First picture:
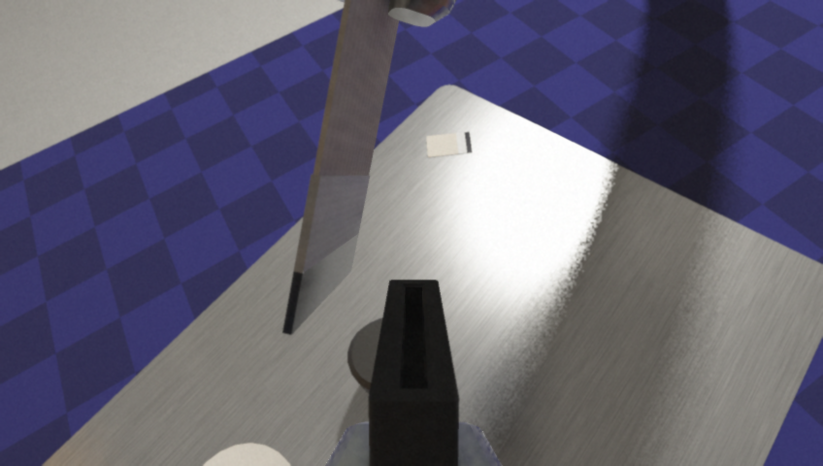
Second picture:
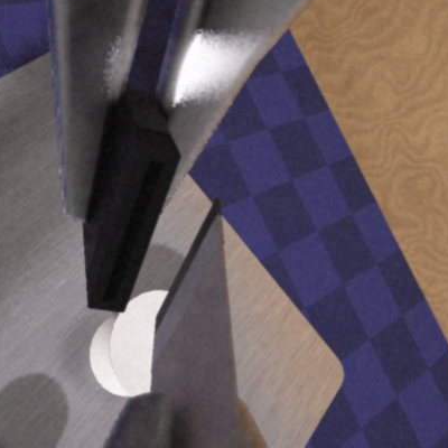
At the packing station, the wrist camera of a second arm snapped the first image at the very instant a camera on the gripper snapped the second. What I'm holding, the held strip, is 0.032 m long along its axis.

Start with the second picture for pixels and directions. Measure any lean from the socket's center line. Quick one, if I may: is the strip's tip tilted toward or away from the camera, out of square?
Away

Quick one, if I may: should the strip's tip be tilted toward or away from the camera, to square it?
Toward

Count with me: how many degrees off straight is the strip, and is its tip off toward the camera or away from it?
4 degrees, away from the camera.

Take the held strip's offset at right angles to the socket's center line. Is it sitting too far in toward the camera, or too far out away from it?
Too far out away from it

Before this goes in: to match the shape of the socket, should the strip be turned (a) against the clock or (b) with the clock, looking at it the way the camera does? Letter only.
a

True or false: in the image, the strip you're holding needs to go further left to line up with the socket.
True

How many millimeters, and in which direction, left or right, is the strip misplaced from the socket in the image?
5.7 mm, right

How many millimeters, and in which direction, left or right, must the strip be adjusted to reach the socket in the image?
5.7 mm, left

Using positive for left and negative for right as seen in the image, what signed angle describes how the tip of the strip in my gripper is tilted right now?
-12°

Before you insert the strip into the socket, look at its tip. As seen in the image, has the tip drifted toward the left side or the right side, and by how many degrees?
The right side, 12 degrees

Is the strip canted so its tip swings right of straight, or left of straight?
Right
